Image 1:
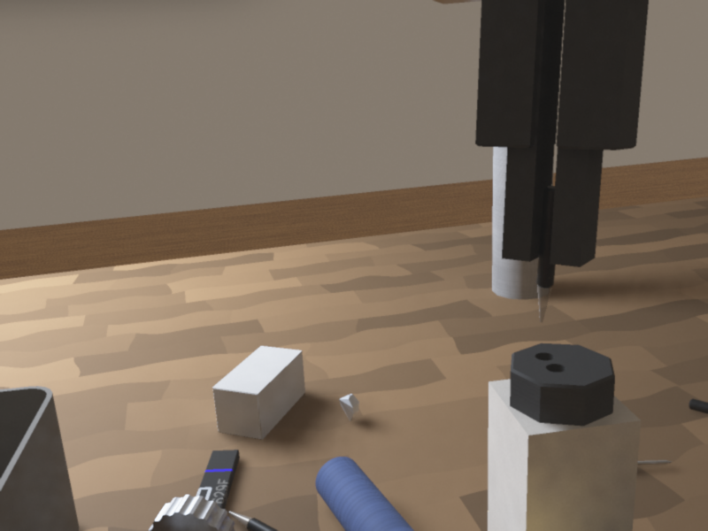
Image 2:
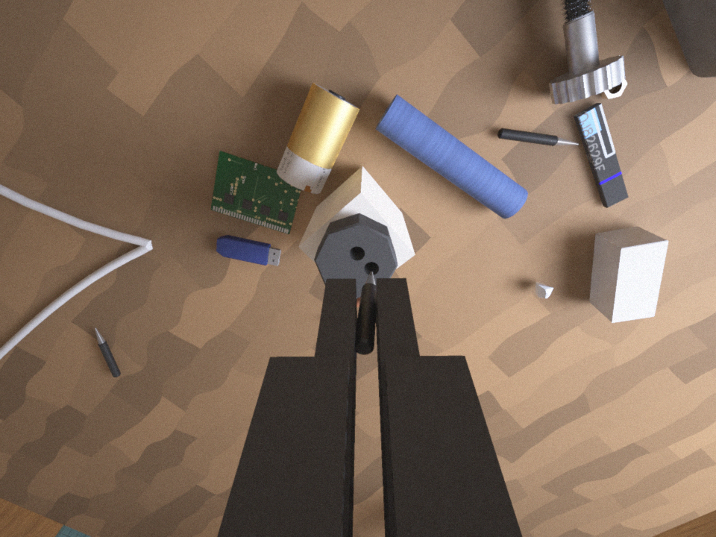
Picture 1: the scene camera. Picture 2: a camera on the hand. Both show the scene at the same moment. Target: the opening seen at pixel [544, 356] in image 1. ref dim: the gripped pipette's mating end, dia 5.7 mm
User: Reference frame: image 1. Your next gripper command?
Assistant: Swing the gripped pipette's rear end 3 degrees left, pivoting on its tip. Move the gripped pipette 1.7 mm right and 6.6 mm away from the camera. Then guide it straight in.
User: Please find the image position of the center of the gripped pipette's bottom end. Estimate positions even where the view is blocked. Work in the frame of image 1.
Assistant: (541, 321)
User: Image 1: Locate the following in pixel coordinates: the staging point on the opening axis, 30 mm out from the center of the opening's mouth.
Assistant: (546, 290)
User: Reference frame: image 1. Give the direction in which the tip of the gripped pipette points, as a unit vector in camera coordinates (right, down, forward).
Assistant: [0.00, 0.94, 0.33]
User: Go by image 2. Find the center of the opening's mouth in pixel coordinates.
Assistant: (371, 268)
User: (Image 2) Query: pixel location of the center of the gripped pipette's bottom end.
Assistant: (371, 272)
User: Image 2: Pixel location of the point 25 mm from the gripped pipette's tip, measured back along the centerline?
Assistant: (368, 299)
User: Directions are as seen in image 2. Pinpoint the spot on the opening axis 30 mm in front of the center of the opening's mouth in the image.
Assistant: (372, 297)
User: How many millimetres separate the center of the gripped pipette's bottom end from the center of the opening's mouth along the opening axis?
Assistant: 18.5 mm
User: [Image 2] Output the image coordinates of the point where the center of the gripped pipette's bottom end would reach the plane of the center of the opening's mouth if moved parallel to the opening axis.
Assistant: (371, 256)
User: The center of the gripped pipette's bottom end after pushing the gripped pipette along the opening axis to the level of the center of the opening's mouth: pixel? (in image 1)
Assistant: (540, 363)
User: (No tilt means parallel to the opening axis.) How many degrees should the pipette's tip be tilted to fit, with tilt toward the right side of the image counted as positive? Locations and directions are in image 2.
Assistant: -3°
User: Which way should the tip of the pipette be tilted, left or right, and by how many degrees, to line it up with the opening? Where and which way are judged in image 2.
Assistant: Left, 3 degrees
